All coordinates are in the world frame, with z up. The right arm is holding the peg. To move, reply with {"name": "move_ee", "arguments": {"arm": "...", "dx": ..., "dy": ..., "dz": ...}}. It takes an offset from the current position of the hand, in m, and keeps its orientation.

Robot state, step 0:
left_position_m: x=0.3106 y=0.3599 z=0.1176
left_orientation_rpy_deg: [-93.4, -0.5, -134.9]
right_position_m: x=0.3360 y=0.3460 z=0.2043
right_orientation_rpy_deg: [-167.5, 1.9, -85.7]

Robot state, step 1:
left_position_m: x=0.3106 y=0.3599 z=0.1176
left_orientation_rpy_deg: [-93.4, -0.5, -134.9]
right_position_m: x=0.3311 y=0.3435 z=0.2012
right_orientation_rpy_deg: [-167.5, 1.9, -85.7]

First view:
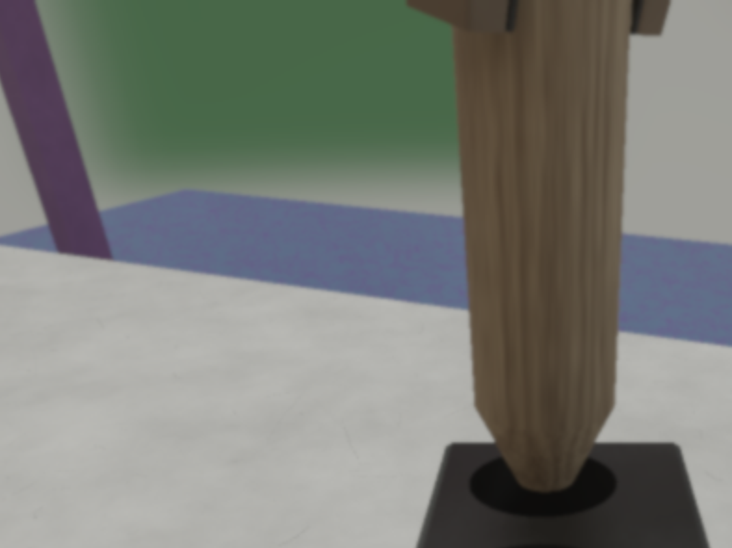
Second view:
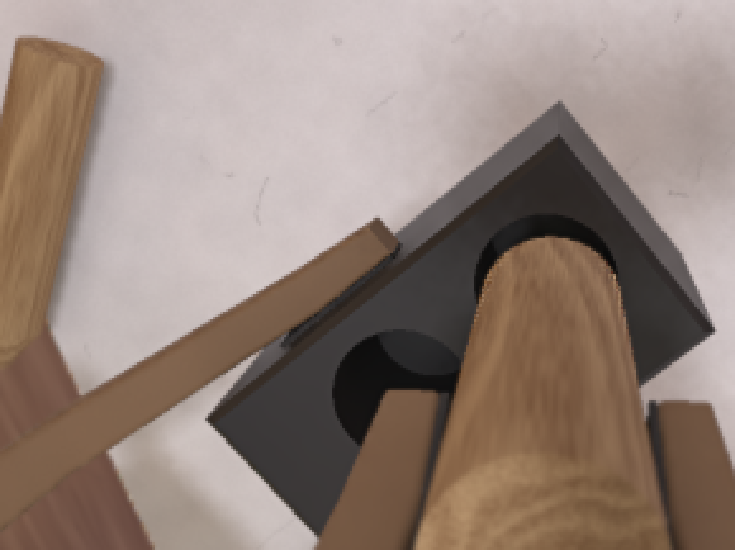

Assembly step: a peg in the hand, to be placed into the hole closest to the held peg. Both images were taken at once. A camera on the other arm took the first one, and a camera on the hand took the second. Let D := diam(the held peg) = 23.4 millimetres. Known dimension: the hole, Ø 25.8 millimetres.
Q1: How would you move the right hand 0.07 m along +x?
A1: {"name": "move_ee", "arguments": {"arm": "right", "dx": 0.0700, "dy": 0.0000, "dz": 0.0000}}
